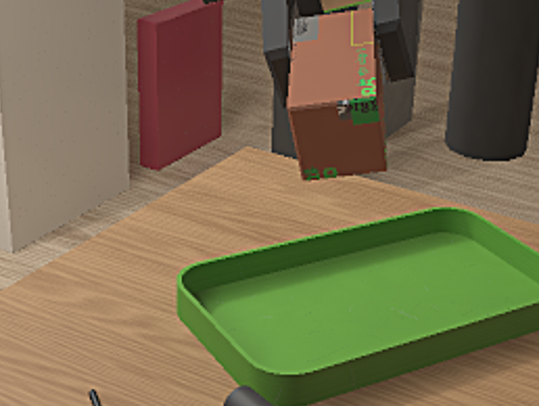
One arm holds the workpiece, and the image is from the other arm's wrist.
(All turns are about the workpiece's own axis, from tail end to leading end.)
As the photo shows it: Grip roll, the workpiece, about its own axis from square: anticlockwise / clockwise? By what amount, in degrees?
Clockwise, 6°
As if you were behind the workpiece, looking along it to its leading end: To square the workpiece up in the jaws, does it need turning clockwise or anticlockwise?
Clockwise
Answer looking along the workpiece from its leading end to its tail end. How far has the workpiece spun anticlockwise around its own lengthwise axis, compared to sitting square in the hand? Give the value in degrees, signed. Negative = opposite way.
-6
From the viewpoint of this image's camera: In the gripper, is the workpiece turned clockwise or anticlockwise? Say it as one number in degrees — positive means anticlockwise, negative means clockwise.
-6
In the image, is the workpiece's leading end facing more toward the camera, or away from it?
Toward
